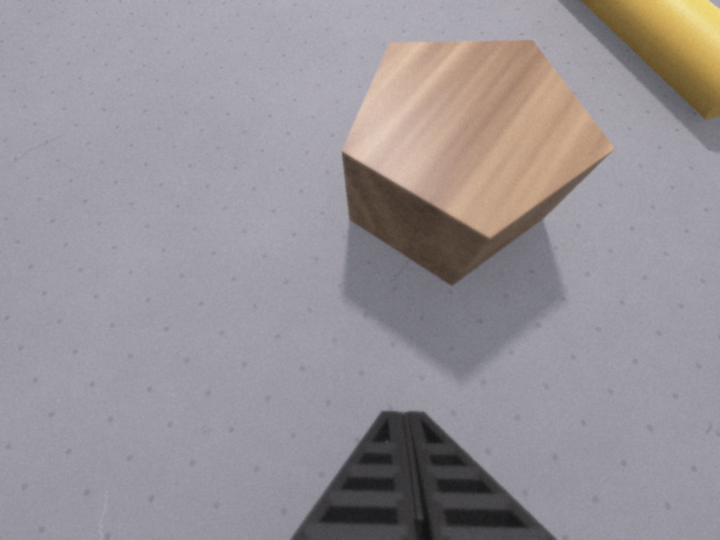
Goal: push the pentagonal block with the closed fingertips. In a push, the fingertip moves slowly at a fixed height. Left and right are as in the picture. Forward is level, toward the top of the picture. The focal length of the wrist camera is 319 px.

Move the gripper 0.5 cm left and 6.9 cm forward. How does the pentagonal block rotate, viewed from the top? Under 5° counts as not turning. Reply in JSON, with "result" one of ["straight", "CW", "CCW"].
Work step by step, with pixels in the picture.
The push goes from [402, 421] to [378, 193].
In the picture, it goes mostly up.
The center of mass is at [455, 160]. Projected to the push's height, it's at [450, 173].
The push's line passes left of the center of mass.
Pushing up, left of the center of mass, turns it clockwise.
Answer: {"result": "CW"}

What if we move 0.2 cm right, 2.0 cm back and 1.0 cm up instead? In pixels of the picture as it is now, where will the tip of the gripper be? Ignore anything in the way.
[419, 533]
